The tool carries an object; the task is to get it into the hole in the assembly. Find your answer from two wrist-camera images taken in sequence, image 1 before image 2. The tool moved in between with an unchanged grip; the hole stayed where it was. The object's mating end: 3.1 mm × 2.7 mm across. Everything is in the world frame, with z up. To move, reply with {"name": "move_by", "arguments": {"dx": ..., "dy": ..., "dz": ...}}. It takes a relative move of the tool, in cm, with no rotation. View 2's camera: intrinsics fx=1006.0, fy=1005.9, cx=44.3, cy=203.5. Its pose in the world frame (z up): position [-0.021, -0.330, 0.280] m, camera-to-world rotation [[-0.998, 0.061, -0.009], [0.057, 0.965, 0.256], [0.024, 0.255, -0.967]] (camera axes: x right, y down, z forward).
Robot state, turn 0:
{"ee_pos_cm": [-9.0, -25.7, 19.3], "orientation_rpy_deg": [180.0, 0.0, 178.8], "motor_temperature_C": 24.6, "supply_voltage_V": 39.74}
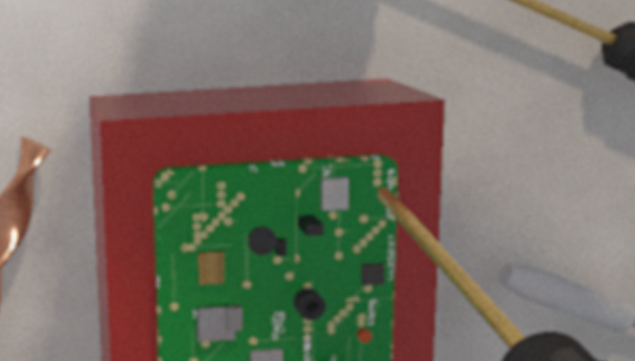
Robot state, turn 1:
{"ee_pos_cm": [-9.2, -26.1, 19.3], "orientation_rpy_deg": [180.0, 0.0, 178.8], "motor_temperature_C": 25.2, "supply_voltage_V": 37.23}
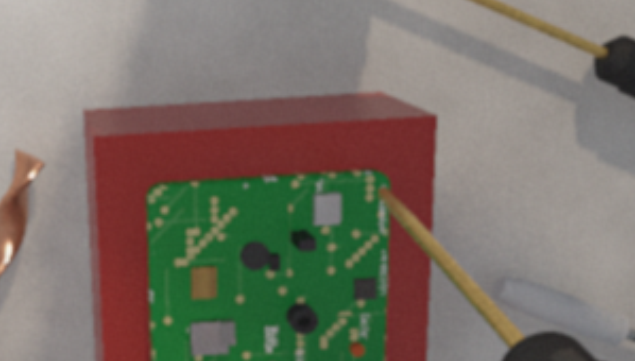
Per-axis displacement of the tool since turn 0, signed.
[-0.2, -0.4, 0.0]

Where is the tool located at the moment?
[-9.2, -26.1, 19.3]
